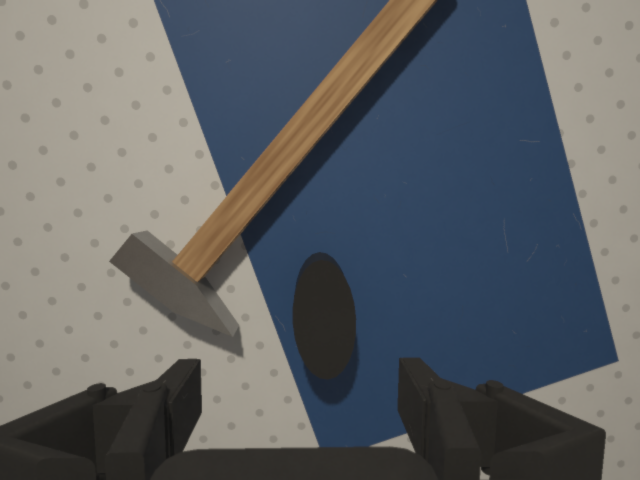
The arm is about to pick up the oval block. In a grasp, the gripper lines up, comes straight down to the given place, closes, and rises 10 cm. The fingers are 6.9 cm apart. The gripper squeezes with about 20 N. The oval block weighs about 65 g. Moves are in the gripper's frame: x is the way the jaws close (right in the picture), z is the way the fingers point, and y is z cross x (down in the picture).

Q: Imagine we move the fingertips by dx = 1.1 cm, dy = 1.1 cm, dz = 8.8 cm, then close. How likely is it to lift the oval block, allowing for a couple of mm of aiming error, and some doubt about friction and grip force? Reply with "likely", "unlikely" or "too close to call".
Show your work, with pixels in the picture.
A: Open fingertips: [263, 328] and [380, 328]
Their height above the table: 3.8 cm
Way in: clear.
Between the pads: nothing. They close 0.5 cm short of it.
Answer: unlikely

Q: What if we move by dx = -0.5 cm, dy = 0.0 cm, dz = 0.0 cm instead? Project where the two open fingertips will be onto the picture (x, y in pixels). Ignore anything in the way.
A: [188, 386] and [384, 384]

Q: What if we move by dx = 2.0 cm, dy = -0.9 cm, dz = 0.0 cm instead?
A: [259, 360] and [455, 359]
